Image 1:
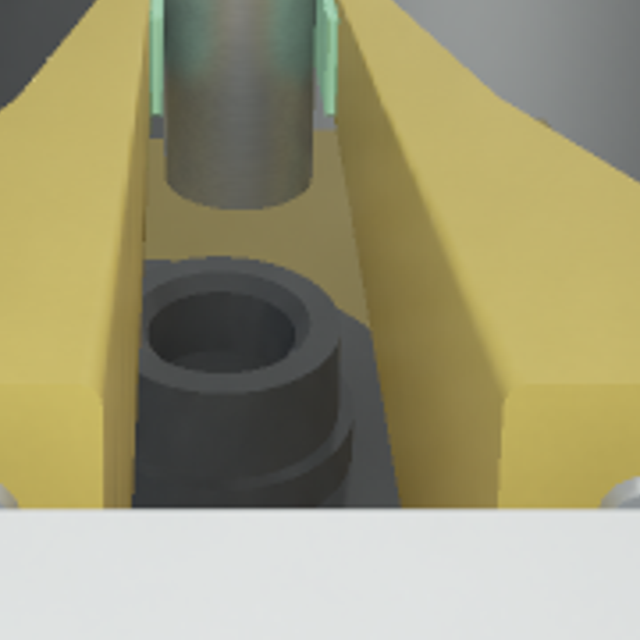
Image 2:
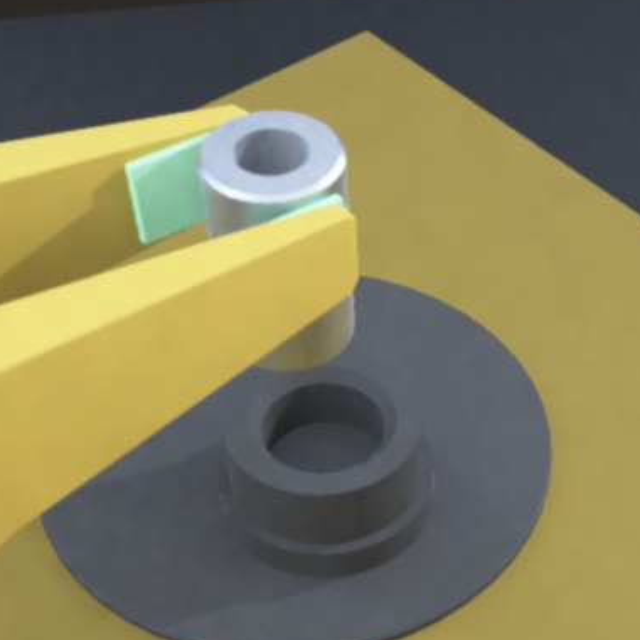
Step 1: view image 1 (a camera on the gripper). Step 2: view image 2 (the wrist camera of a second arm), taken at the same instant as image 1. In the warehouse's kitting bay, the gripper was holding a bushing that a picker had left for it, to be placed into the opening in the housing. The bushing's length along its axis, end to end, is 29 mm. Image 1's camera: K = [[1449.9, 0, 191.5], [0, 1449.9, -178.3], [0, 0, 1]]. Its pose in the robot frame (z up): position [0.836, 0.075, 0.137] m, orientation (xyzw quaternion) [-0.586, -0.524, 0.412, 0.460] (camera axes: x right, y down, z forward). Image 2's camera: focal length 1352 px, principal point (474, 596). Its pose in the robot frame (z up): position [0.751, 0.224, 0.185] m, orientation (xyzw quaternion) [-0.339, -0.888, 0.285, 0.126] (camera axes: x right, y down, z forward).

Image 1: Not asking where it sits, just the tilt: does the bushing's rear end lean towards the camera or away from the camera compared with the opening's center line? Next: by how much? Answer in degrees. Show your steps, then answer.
If it were straight, the bushing would be seen about 63° from end-on
It's seen about 63° from end-on
Its rear end leans 63 - 63 = 0°
So: 0°
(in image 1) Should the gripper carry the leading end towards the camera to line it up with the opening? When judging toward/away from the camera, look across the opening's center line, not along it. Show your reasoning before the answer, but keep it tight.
Image 1: leading end at (238, 173), opening at (221, 319)
Image 2: leading end at (289, 325), opening at (322, 418)
Let g be the gap along the axis, d the offset away from image 1's camera, and s the offset to the right in image 1
s ≈ 2.1 mm
In image 1 it looks 17.6 mm out along the axis: 0.84 g + 0.54 d = 17.6
In image 2 it looks -3.6 mm across the axis (right is positive): 0.89 d + 0.45 s = -3.6
Solving: g = 24.2 mm, d = -5.1 mm
So: no
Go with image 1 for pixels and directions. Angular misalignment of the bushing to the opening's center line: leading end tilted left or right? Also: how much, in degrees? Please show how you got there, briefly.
Leading end at (238, 173)
20 mm back along its center line: (239, 26)
If it were straight, that would be at (239, 26)
The difference has a component of 0.0 px right
At about 8.04 px/mm, that's 0.0 / 8.04 = 0.0 mm
Its rear end leans asin(0.0 / 20) = 0° that way
So: 0°
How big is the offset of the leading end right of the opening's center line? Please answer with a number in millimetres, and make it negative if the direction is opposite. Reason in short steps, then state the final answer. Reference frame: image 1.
Leading end at (238, 173), opening at (221, 319)
Gap along the axis ≈ 24.2 mm
Pushed straight in, it lands at (236, 341)
Its miss has a component of 15.7 px right
Scale that way ≈ 7.5 px/mm
Offset = 15.7 / 7.5 = 2.1 mm
So: 2.1
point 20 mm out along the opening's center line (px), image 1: (222, 184)
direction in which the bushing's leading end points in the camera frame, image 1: [0.00, 0.97, 0.24]
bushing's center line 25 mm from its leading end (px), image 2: (274, 180)
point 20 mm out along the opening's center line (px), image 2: (314, 325)
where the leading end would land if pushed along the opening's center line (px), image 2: (301, 439)
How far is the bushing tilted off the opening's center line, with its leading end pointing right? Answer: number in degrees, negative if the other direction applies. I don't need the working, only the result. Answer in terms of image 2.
0
